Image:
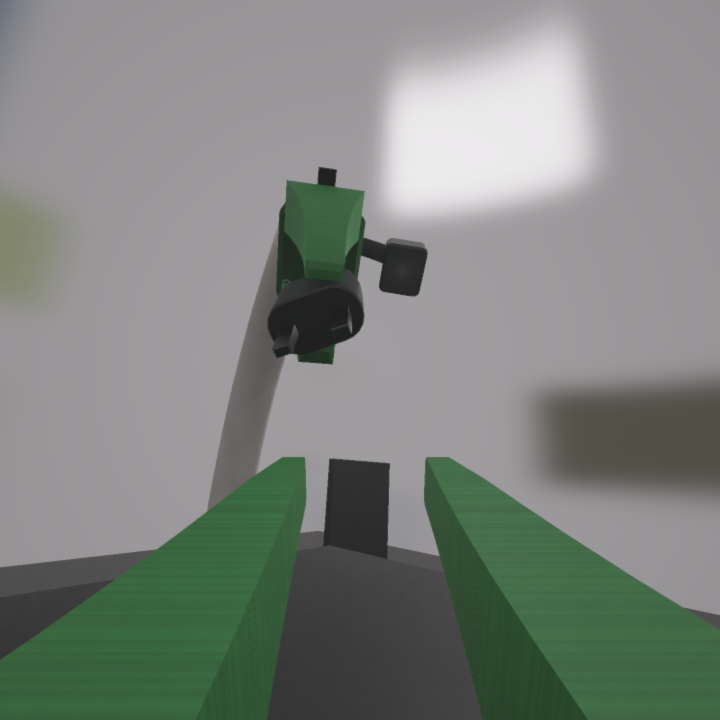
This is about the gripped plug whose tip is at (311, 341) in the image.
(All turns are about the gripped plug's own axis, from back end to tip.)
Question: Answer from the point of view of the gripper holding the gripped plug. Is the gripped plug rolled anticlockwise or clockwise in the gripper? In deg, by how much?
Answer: clockwise, 27 degrees
